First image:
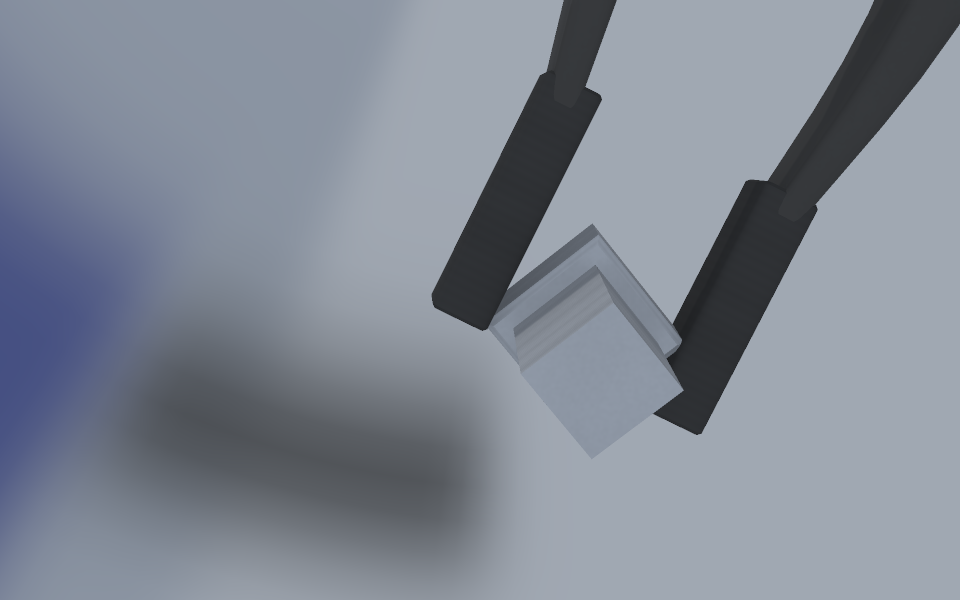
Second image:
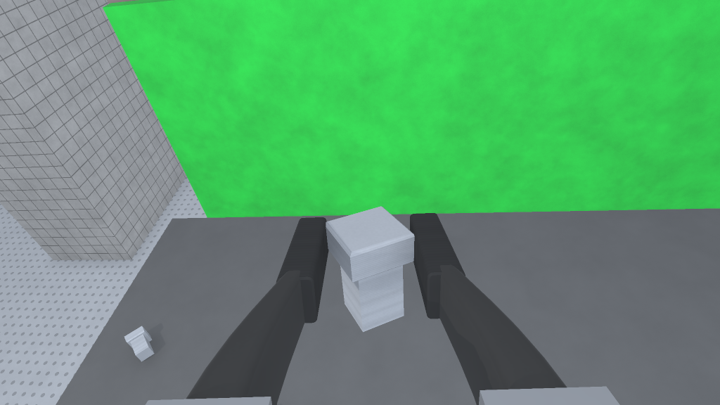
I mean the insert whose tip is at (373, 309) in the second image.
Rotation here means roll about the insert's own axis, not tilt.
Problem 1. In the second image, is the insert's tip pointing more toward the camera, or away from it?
Away
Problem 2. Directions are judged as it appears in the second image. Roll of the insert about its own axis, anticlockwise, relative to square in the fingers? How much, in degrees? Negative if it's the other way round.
25
